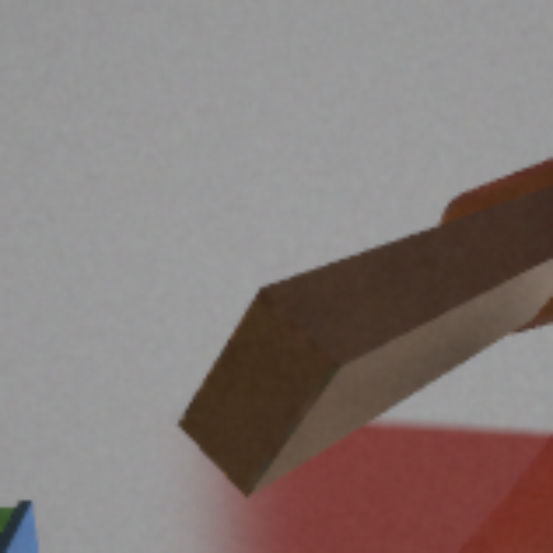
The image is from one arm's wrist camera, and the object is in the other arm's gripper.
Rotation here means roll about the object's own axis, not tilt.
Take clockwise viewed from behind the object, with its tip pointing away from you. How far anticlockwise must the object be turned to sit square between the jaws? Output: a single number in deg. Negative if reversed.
31
